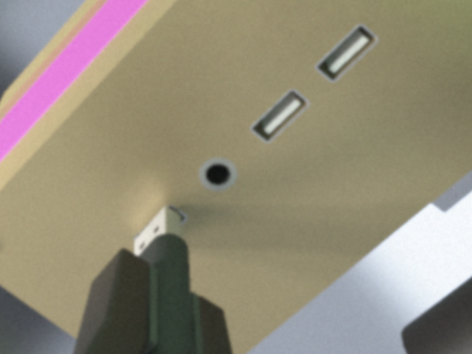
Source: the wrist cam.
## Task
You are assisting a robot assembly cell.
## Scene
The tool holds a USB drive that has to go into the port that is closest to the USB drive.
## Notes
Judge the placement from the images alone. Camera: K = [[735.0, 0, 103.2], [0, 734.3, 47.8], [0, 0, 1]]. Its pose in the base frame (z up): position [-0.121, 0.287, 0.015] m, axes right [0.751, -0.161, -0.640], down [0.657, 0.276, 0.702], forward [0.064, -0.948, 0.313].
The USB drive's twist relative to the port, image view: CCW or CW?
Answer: CCW
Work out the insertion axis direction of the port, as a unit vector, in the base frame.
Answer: [-0.12, -0.99, 0.00]
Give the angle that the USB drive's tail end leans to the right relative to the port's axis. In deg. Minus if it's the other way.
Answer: 0
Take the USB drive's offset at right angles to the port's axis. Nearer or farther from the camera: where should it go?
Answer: farther
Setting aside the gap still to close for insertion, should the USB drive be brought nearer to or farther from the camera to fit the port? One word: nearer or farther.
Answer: farther
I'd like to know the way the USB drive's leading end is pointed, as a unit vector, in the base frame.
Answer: [-0.12, -0.99, -0.01]
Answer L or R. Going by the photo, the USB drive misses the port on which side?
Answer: L
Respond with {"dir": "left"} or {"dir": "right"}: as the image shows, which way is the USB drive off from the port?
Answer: {"dir": "left"}
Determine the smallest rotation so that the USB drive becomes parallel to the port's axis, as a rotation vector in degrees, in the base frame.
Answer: [0, 0, 0]
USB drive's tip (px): (157, 228)
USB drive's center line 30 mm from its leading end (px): (156, 319)
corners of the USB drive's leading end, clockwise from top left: (165, 205), (181, 215), (150, 250), (134, 240)
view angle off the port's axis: 34°
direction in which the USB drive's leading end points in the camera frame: [0.08, -0.36, 0.93]
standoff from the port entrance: 1.1 mm
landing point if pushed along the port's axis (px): (157, 225)
